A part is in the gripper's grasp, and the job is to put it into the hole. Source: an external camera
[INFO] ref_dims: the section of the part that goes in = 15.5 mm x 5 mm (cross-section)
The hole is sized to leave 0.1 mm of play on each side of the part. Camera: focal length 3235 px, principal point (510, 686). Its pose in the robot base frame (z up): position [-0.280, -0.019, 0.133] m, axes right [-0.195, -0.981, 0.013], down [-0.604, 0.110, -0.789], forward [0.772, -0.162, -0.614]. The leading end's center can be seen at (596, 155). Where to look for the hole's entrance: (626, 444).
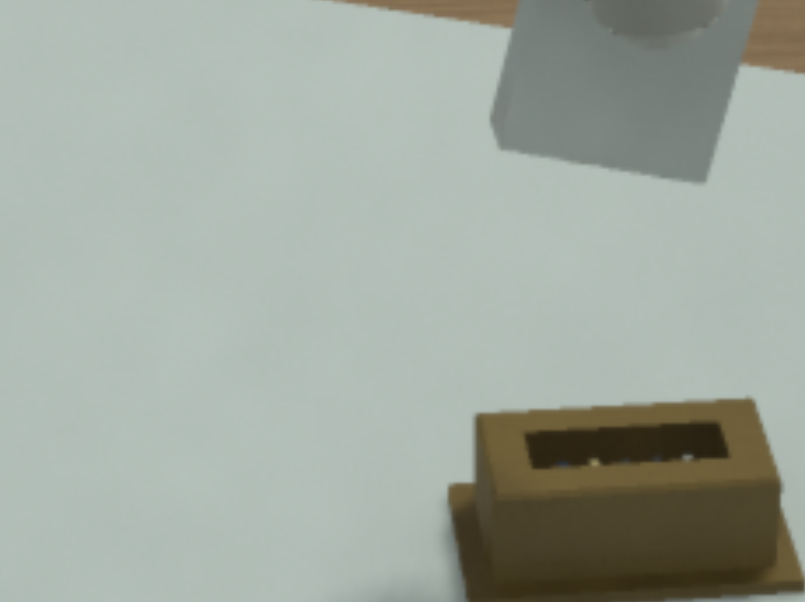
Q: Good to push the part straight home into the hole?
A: No. Tilt the part's upper end 12° left and 7° to the near side, pivoting on its leading end. Shift the part 3.1 mm right and 6.0 mm to the far side. Then guide it straight in.
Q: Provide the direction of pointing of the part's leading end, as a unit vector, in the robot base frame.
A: [-0.07, 0.24, -0.97]
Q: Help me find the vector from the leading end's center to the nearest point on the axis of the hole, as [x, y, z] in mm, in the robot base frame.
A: [5.1, -4.4, 0.0]
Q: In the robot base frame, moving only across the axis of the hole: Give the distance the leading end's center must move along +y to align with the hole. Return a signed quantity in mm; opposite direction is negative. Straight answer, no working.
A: -4.4
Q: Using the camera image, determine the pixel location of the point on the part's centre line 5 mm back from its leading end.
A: (613, 91)
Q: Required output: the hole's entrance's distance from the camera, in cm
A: 25.7 cm
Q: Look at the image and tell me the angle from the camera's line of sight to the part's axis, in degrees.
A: 69°
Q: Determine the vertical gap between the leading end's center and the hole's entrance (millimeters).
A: 28.9 mm
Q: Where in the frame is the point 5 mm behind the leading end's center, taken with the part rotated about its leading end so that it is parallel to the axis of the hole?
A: (598, 92)
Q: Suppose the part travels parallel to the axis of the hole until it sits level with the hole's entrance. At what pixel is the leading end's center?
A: (585, 486)
